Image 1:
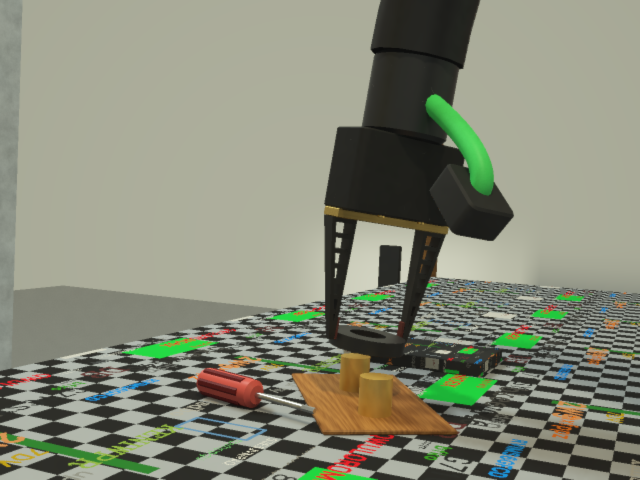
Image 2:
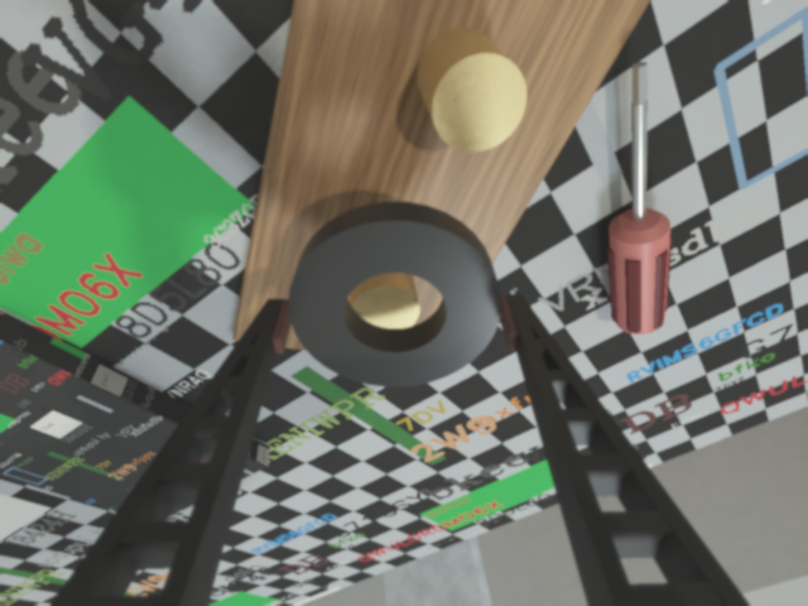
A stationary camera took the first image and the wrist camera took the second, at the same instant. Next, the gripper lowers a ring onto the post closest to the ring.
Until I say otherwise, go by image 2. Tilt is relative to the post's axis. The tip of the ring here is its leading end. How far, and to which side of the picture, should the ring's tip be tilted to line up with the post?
5° to the left
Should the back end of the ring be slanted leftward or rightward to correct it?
It should be slanted rightward.
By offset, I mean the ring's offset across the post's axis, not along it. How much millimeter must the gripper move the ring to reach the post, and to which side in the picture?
3.7 mm to the left
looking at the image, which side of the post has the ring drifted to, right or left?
right
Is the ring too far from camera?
No
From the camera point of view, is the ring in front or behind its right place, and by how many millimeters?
In front, 15.9 mm
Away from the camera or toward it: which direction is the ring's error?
Toward the camera.
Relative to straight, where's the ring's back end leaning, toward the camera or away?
It's leaning toward the camera.
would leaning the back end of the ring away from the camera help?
yes
